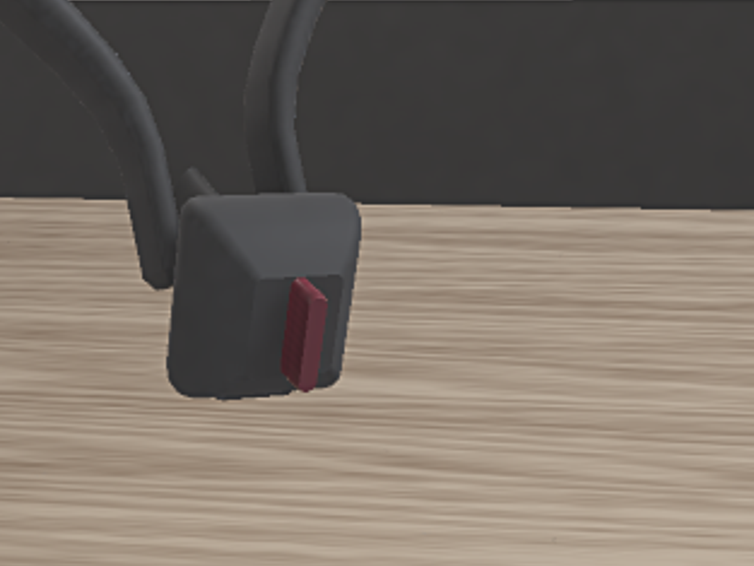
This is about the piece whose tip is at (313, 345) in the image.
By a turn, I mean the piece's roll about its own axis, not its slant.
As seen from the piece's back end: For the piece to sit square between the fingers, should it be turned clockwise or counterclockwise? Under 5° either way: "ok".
clockwise
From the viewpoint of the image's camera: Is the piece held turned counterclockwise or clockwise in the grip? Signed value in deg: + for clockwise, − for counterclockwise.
7
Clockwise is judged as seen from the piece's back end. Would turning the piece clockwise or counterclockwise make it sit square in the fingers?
clockwise
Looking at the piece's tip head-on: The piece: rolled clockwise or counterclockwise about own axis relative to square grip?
clockwise
